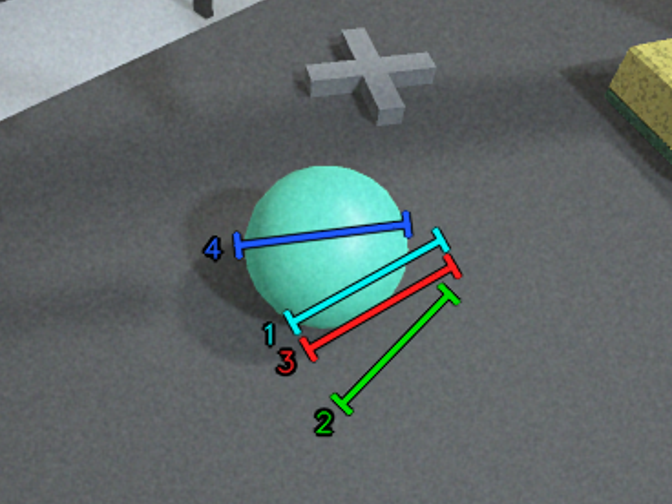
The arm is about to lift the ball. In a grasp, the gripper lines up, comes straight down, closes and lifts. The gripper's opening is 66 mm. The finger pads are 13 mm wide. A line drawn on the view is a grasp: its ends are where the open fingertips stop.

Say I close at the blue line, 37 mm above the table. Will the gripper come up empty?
No
